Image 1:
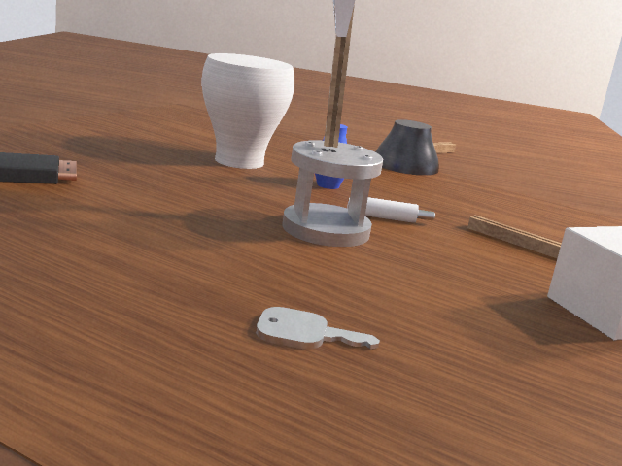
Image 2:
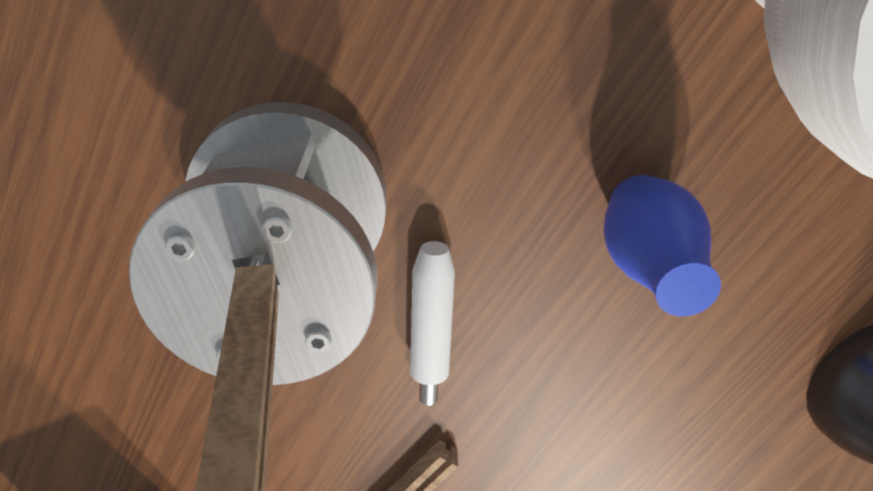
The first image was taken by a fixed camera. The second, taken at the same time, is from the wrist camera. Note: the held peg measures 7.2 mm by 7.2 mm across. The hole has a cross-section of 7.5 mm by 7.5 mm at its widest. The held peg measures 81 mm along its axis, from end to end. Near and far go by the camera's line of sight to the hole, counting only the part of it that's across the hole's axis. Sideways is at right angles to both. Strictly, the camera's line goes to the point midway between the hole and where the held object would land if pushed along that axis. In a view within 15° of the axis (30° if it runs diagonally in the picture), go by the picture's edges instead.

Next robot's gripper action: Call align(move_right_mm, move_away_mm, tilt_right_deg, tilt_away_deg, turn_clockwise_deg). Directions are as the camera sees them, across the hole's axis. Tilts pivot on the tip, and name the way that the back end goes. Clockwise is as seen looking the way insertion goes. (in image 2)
align(-0.9, -0.4, -7, 5, -10)

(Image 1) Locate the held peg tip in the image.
[330, 146]

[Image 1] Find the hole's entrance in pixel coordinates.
[328, 150]

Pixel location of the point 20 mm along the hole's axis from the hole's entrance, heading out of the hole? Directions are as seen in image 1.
[334, 113]

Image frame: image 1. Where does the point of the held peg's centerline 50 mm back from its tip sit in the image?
[341, 50]

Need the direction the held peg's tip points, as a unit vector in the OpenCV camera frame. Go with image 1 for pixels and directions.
[-0.11, 0.97, 0.20]

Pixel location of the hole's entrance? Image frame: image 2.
[256, 272]

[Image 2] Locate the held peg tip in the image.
[257, 281]

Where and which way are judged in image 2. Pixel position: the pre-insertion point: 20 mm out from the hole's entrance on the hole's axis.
[231, 335]

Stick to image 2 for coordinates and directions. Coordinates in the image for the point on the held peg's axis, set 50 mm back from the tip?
[233, 477]

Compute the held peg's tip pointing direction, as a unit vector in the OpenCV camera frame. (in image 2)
[-0.15, -0.48, 0.87]

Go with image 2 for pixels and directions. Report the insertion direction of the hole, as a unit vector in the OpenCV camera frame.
[-0.01, -0.51, 0.86]

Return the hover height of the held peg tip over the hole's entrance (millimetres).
2 mm

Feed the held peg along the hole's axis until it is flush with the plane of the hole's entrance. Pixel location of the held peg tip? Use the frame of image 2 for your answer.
[260, 275]

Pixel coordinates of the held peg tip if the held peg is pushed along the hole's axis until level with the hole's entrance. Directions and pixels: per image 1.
[330, 150]

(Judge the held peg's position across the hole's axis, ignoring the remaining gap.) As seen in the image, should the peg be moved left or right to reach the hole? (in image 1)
Left

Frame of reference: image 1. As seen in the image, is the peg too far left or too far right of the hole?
Too far right
